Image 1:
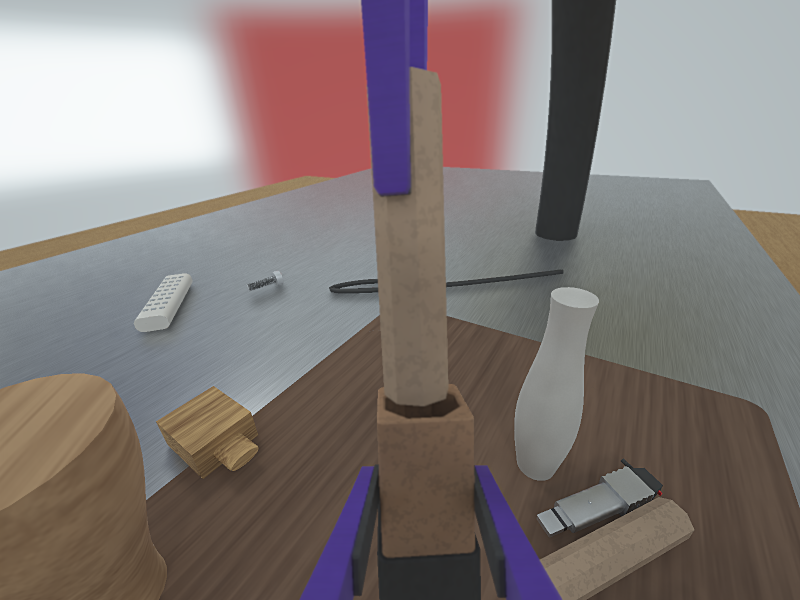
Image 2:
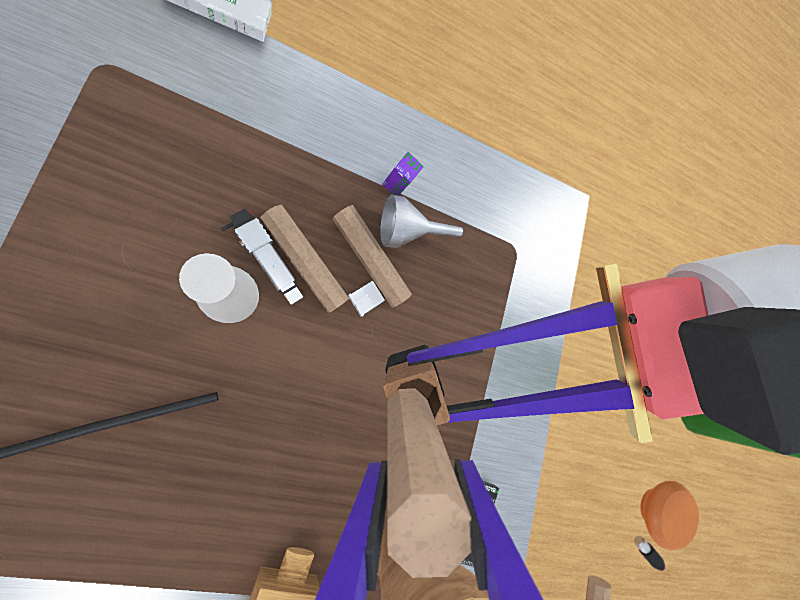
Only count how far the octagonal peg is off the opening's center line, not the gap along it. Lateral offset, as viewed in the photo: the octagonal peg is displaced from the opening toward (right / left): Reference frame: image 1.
Left
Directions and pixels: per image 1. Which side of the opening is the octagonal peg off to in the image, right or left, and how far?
Left, 1.2 mm
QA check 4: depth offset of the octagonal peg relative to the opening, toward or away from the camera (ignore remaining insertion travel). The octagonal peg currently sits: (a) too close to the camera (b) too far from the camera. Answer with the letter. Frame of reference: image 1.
b
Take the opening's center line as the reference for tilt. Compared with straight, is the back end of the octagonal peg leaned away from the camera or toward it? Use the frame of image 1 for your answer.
Toward the camera
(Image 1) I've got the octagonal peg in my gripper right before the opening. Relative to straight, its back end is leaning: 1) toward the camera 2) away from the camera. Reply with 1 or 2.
1
